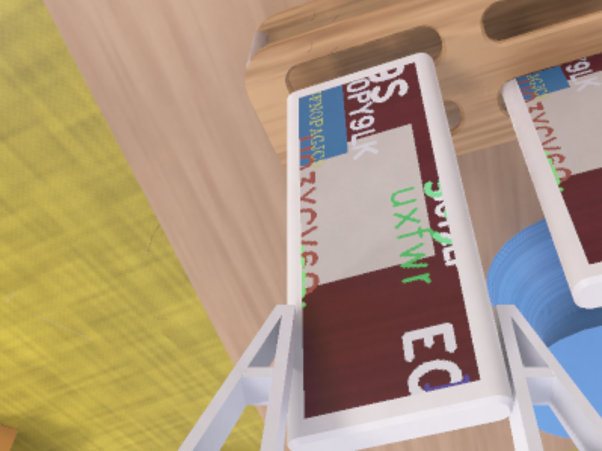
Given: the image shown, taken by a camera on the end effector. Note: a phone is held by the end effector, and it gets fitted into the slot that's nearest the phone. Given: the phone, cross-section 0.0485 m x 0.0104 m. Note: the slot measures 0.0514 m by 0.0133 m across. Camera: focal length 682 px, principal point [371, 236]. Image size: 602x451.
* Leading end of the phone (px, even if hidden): [359, 83]
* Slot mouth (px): [364, 66]
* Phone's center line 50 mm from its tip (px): [372, 195]
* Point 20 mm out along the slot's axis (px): [365, 96]
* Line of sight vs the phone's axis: 37°
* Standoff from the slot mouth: 5.1 mm
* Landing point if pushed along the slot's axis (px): [359, 76]
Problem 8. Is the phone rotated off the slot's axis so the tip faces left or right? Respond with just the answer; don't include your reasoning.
Left
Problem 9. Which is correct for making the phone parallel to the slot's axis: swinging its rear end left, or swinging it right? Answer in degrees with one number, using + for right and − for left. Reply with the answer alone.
-3
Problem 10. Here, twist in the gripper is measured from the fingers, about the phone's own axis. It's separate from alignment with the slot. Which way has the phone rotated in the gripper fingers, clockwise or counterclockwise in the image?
Counterclockwise
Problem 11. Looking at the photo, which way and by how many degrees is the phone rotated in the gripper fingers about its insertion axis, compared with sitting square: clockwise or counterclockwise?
counterclockwise, 17°
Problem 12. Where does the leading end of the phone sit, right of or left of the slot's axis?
Left
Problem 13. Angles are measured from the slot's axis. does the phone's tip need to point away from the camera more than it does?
yes
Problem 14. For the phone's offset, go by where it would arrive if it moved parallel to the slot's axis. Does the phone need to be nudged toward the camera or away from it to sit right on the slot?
Toward it
